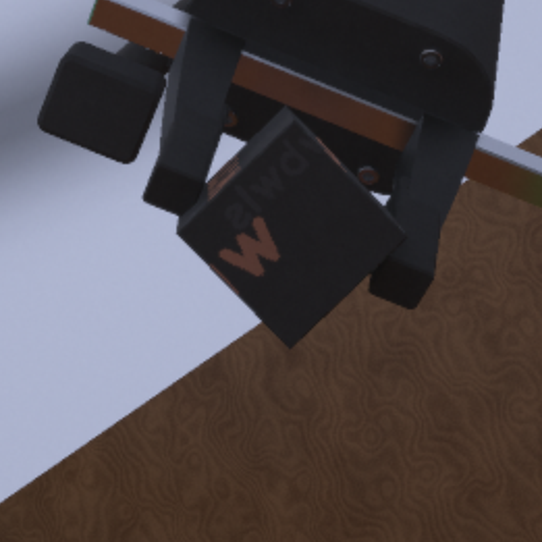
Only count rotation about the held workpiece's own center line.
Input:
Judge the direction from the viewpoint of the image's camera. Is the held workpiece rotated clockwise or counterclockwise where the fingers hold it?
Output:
clockwise

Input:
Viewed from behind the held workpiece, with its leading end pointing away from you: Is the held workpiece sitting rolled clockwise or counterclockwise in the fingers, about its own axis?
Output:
counterclockwise

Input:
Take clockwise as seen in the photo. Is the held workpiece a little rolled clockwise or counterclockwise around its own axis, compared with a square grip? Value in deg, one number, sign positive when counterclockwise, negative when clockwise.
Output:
-23.7

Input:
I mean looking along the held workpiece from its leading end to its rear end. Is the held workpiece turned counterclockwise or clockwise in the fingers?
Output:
clockwise
